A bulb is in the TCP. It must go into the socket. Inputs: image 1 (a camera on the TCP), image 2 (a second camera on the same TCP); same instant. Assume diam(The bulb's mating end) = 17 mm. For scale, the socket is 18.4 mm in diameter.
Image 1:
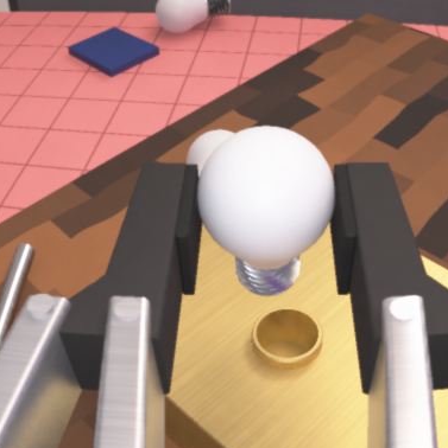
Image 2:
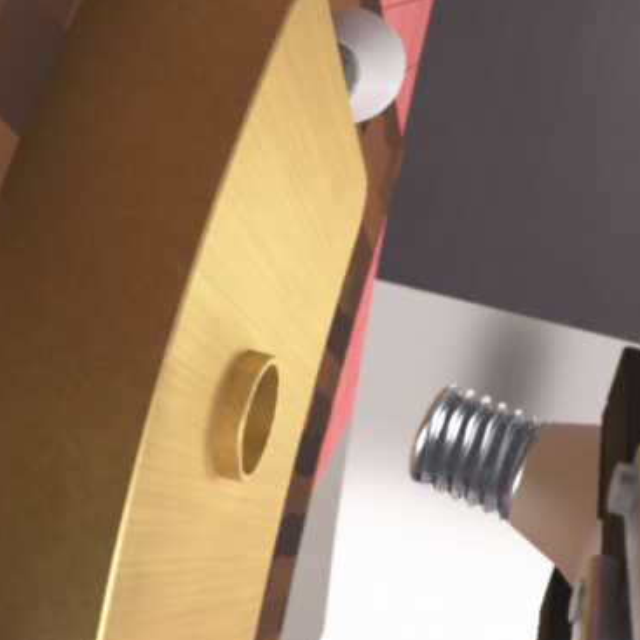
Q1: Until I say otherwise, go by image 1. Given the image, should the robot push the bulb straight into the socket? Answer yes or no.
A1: No. Swing the bulb's back end 16° away from the camera, pivoting on its leading end. Shift the bulb 5.9 mm right. Then guide it straight in.
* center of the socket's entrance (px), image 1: [287, 332]
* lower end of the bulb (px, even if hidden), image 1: [267, 269]
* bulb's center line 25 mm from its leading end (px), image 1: [266, 220]
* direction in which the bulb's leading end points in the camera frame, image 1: [0.02, 0.66, 0.75]
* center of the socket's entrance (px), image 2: [260, 419]
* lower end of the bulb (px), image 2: [432, 432]
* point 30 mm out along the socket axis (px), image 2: [438, 464]
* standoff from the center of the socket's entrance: 28.0 mm
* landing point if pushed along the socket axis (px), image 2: [262, 389]
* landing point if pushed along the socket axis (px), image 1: [267, 332]

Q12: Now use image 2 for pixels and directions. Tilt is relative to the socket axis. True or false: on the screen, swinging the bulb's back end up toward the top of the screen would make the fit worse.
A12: False

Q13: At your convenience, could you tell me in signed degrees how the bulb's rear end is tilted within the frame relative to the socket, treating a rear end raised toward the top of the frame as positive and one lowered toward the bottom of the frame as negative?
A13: -9°
